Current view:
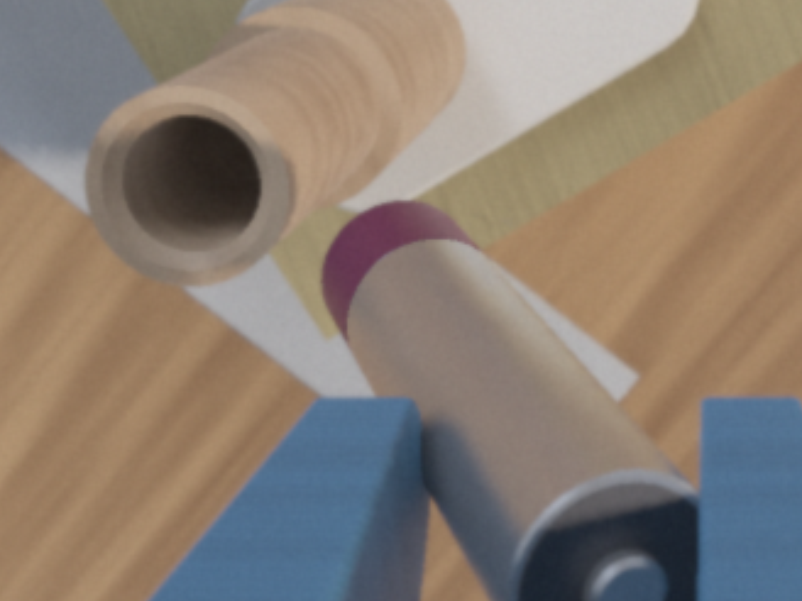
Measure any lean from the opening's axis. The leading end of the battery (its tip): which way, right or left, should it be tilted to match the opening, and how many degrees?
Right, 26°
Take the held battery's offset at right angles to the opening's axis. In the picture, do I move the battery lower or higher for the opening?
Move it higher in the picture.
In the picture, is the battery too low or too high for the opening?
It's too low in the picture.
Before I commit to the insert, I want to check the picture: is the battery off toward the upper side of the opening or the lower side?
It's off toward the lower side in the picture.
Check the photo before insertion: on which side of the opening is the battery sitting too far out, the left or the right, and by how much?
The right, 19.6 mm
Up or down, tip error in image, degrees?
Up 2°
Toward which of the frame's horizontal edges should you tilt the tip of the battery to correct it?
Toward the bottom edge
